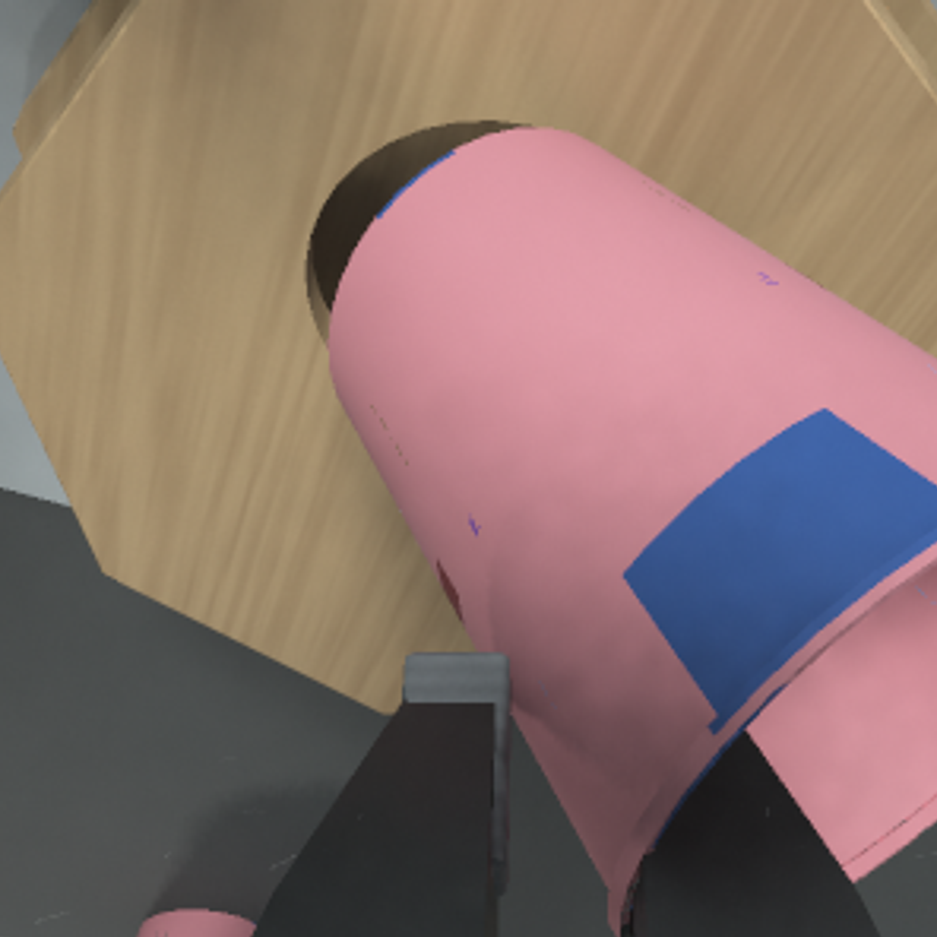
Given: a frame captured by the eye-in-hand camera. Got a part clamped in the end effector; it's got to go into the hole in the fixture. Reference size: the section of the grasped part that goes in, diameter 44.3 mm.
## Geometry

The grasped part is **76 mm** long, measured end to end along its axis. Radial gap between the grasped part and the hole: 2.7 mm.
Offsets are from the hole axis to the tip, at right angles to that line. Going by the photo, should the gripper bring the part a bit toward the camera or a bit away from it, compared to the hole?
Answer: A bit away from the camera, 8.0 mm.

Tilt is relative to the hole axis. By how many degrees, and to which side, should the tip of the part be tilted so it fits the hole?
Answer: 32.3° to the right

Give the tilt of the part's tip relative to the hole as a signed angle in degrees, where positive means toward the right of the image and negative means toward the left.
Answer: -32.3°

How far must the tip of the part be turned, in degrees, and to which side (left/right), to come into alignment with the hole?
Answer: 32.3 degrees, right
